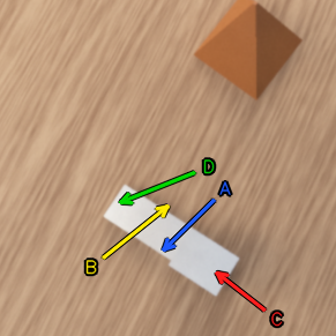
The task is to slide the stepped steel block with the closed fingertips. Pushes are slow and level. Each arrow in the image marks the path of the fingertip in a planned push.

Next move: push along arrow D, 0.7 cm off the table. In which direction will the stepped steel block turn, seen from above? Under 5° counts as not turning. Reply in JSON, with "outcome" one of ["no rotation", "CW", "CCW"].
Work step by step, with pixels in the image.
The push goes from [193, 172] to [121, 202].
In the image, it goes mostly left.
The center of mass is at [187, 248].
The push's line passes above the center of mass.
Pushing left, above the center of mass, turns it counterclockwise.
Answer: {"outcome": "CCW"}
